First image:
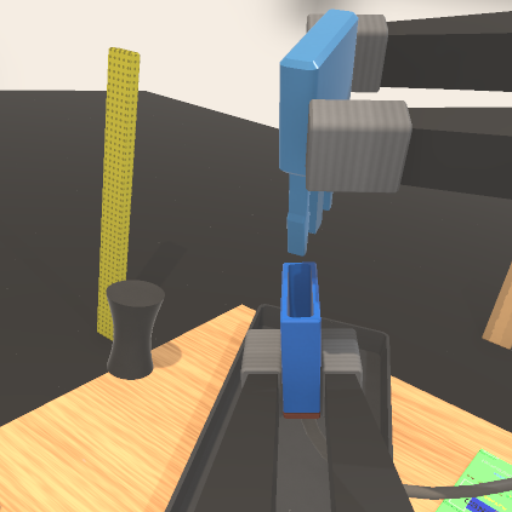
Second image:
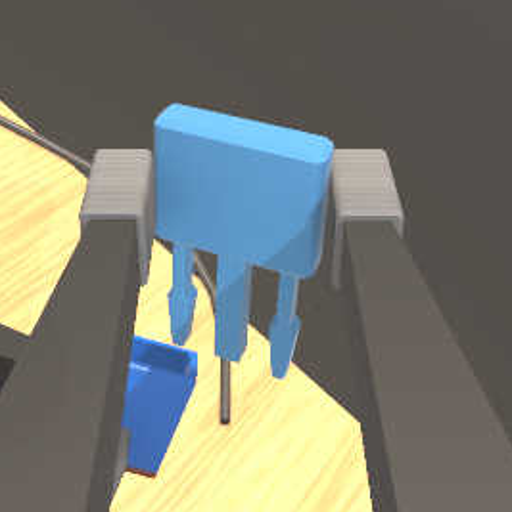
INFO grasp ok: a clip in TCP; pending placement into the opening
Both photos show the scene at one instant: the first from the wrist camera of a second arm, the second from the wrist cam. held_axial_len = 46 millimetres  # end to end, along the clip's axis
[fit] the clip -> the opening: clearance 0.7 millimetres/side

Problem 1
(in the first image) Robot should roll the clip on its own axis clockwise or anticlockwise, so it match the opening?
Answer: anticlockwise

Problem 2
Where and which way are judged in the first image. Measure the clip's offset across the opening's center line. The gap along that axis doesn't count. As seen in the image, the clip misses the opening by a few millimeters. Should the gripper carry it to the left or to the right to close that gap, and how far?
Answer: To the left, 2.5 mm

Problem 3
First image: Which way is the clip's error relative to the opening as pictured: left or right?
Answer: Right

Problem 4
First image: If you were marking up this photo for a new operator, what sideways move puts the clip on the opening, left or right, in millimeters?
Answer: Left, 2.5 mm

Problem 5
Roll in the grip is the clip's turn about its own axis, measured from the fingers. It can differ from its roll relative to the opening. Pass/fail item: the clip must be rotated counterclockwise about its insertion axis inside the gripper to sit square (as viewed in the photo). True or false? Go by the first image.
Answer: True

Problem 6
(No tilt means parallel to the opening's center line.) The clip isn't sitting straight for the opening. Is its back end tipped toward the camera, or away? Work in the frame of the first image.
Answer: Toward

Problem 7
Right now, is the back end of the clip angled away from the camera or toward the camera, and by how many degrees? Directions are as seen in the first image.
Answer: Toward the camera, 16 degrees

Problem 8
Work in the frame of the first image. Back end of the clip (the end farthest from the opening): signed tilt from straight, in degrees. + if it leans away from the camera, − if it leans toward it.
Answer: -16°

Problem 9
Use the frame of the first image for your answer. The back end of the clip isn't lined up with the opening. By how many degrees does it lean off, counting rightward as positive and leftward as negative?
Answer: +3°

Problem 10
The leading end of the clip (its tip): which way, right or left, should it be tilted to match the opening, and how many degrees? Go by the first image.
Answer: Right, 3°

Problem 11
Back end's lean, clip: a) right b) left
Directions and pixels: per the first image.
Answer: a

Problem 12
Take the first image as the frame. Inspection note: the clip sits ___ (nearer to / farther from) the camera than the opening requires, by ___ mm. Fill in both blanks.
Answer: Farther from, 17.1 mm

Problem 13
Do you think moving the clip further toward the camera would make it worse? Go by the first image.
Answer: No

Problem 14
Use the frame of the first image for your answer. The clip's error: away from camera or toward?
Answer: Away from the camera.
